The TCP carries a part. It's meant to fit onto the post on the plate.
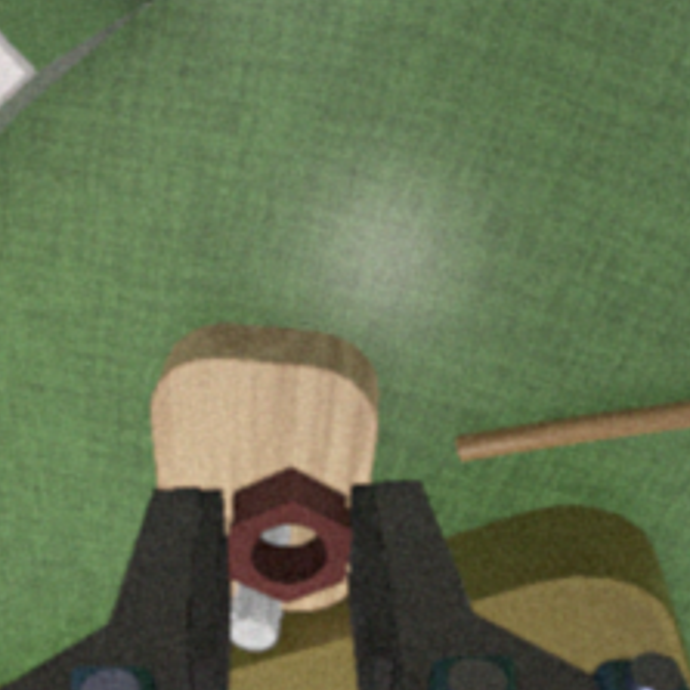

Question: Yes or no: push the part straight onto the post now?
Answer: No. Swing the part's rear end 6° to the left and 7° away from the viewer, pivoting on its leading end. Move the part 2 mm to the left and 41 mm away from the viewer. Then slide it straight on.
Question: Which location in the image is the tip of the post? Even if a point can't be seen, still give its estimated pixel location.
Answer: (252, 635)
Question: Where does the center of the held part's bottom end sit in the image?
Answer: (287, 517)
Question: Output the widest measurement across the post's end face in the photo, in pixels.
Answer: 47 px
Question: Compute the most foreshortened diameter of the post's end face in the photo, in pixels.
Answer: 28 px
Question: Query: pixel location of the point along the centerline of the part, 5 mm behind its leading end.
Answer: (288, 545)
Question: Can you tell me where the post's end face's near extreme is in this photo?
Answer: (254, 620)
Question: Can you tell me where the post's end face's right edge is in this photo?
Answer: (275, 638)
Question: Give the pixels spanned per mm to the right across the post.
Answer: 6.2
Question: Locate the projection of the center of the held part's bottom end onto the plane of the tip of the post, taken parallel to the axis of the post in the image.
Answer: (299, 445)
